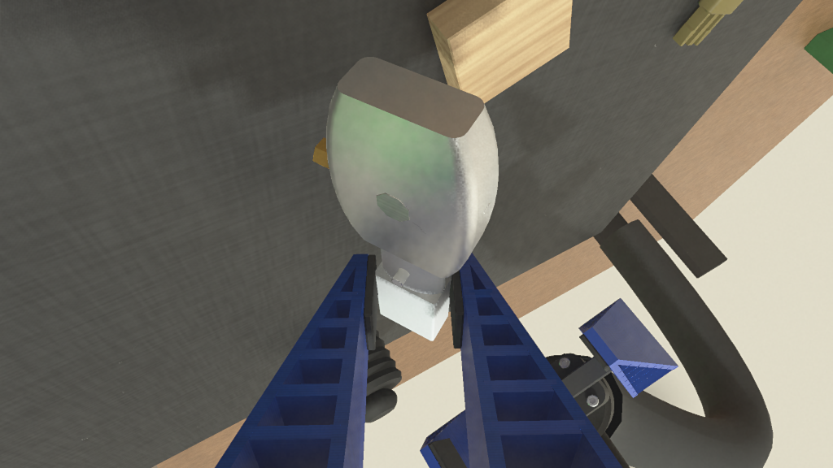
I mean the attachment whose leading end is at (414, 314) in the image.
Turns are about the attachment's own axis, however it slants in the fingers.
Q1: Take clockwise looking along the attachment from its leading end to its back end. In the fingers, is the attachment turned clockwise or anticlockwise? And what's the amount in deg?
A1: Anticlockwise, 31 degrees
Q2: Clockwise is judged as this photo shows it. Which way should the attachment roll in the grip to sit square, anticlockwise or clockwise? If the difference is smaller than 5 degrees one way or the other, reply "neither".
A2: Anticlockwise
